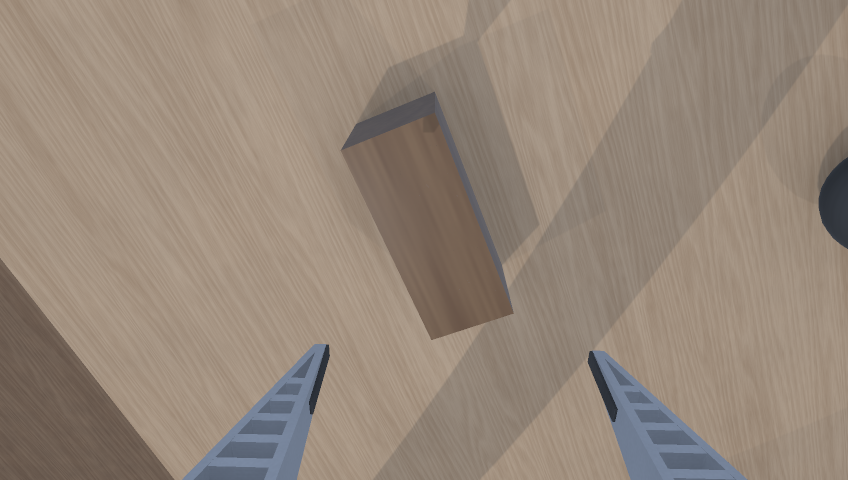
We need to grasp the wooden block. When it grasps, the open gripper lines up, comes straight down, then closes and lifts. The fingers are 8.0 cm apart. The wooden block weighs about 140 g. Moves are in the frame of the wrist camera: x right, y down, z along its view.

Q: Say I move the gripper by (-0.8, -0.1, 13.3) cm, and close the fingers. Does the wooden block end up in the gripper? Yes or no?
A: No

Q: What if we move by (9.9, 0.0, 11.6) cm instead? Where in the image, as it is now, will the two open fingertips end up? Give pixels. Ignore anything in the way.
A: (555, 304) and (708, 308)

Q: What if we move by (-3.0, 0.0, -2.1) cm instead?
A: (202, 366) and (499, 373)

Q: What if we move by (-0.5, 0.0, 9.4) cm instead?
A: (353, 310) and (518, 314)

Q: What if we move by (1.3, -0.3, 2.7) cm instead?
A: (379, 326) and (602, 331)

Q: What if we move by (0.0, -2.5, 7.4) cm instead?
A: (358, 259) and (537, 263)

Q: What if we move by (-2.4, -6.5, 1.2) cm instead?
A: (264, 148) and (505, 153)

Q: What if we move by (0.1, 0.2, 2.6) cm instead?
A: (345, 342) and (570, 347)

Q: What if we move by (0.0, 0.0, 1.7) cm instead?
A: (338, 340) and (573, 345)
